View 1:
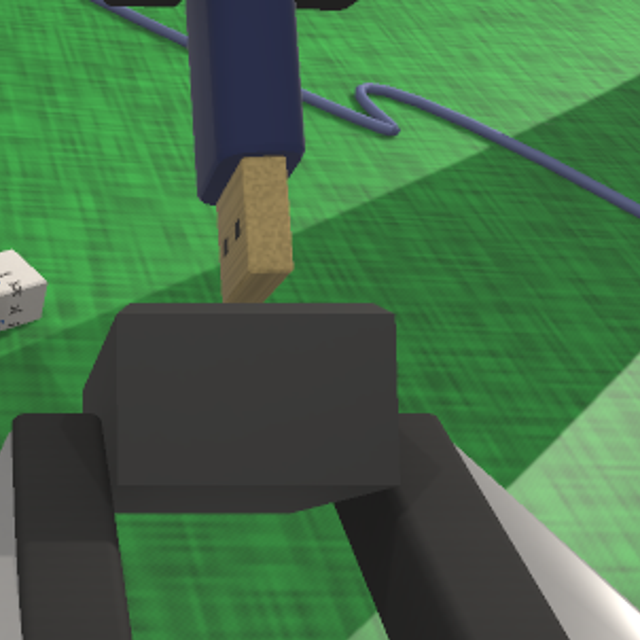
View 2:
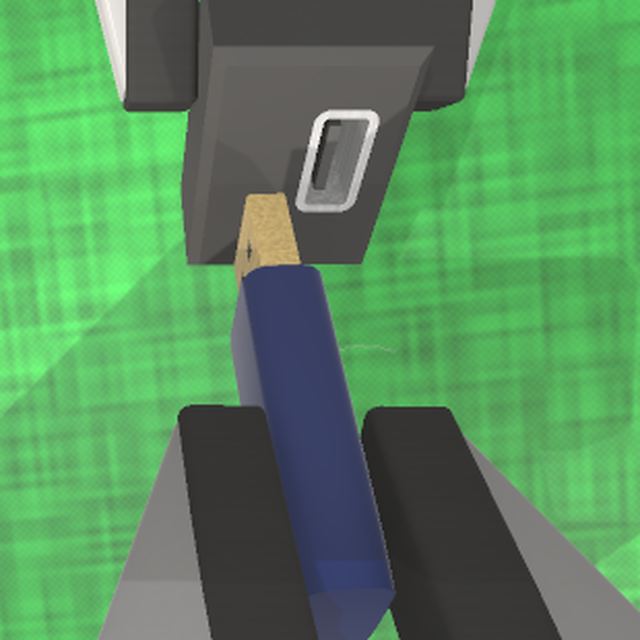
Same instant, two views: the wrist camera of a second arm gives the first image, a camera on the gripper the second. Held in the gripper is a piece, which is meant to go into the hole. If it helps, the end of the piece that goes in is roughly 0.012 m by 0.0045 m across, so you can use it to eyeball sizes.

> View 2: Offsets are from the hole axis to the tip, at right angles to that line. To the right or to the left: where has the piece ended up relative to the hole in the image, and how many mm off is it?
To the left, 10.2 mm
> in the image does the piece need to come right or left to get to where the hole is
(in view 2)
right
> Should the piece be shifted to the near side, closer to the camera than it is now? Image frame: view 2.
Yes
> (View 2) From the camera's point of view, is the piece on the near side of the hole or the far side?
The far side.
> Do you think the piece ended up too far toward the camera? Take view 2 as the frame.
No
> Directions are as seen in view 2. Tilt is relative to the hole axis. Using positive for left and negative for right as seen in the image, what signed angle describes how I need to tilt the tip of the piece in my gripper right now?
-2°
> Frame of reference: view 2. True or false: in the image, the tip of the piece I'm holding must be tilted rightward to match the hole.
True
